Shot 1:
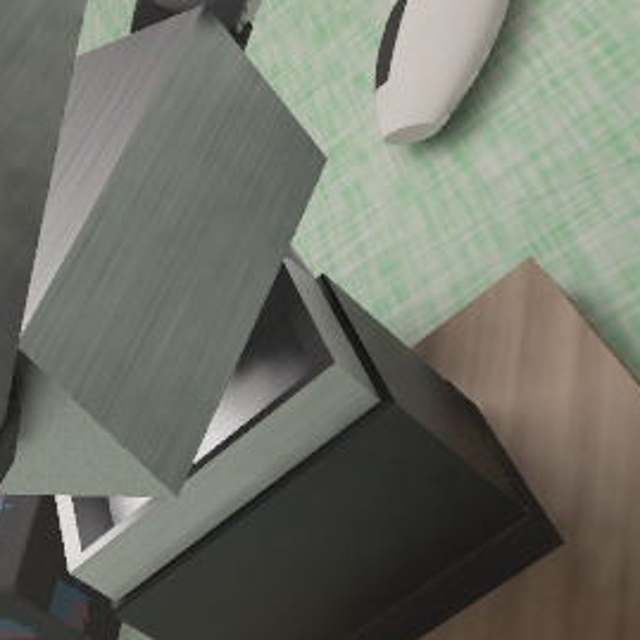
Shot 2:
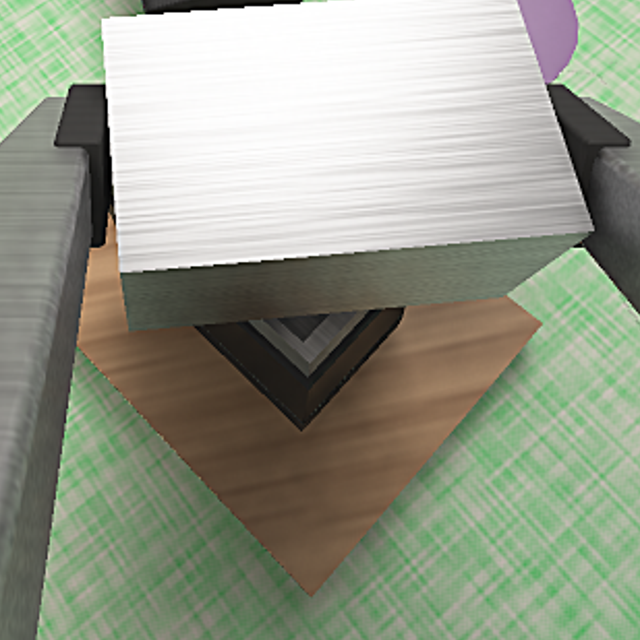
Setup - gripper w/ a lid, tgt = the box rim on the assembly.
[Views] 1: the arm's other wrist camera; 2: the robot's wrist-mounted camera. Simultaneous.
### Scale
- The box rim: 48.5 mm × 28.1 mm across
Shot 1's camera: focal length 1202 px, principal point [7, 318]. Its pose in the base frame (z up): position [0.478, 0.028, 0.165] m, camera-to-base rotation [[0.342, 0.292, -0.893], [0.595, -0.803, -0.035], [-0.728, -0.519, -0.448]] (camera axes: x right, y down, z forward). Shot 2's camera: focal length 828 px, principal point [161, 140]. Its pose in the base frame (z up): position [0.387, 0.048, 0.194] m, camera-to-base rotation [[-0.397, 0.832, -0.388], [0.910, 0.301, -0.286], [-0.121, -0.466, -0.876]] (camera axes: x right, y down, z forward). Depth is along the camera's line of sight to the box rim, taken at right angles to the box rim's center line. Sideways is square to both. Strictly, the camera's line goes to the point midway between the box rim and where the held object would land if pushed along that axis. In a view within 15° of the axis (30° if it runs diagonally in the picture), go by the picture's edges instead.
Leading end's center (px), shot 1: [162, 329]
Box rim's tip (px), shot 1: [173, 407]
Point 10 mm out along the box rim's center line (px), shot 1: [126, 372]
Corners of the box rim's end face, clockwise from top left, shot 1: [46, 442], [275, 246], [335, 362], [68, 573]
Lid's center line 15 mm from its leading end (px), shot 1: [94, 259]
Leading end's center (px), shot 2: [297, 204]
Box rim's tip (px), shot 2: [256, 204]
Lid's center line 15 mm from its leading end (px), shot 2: [313, 165]
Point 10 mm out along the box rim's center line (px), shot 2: [255, 179]
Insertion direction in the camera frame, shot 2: [0.12, 0.47, 0.88]
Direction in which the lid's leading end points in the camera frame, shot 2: [0.00, 0.44, 0.90]
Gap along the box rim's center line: 11 mm
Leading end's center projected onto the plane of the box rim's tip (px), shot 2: [296, 231]
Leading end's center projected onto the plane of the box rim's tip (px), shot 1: [214, 369]
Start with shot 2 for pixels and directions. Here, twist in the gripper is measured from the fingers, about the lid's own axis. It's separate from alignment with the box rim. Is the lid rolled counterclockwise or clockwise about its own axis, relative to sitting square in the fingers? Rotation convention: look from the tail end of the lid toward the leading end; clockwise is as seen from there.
Counterclockwise
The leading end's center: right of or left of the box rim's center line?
Right
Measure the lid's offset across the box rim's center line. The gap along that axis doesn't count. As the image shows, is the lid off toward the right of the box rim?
Yes
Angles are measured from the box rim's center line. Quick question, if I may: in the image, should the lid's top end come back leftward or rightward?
It should come back 7° leftward.
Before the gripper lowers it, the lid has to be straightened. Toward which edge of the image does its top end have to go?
Left
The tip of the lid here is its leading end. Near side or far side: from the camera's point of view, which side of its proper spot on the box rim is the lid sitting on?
Near side
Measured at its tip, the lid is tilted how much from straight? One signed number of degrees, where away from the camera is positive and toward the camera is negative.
+2°
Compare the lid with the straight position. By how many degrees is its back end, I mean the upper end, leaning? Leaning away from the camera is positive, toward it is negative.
-2°
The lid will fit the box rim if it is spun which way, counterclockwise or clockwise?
clockwise
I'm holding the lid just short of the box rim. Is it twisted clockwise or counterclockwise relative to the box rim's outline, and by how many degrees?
Counterclockwise, 51 degrees.
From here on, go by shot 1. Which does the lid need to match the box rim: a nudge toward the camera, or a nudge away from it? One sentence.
It needs a nudge away from the camera.
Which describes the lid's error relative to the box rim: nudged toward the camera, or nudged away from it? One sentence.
It's nudged toward the camera.
